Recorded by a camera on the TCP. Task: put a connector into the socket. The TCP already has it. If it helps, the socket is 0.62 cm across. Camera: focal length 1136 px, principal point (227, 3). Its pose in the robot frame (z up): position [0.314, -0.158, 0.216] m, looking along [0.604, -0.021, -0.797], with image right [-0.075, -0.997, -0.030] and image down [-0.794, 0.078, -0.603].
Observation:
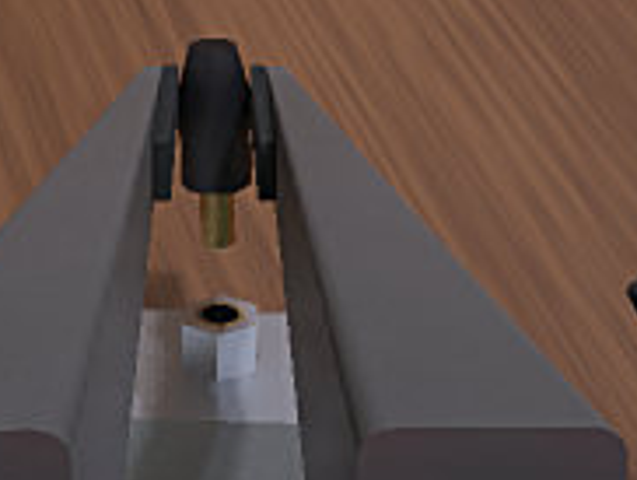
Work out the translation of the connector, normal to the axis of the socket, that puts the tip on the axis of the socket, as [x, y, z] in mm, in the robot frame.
[-2.7, -0.1, 2.2]
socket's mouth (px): (219, 314)
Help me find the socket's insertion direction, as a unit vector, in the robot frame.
[-0.64, 0.07, -0.76]
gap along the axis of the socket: 10.1 mm
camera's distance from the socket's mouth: 18.6 cm
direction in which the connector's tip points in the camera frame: [0.03, 0.97, 0.24]
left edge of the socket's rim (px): (200, 314)
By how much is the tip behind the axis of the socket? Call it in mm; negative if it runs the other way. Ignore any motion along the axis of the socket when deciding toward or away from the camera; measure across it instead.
3.5
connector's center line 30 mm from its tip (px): (212, 64)
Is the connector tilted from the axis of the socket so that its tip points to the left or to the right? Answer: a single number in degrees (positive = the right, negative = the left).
1.6
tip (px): (218, 245)
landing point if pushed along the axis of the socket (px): (218, 303)
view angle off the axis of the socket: 62.1°
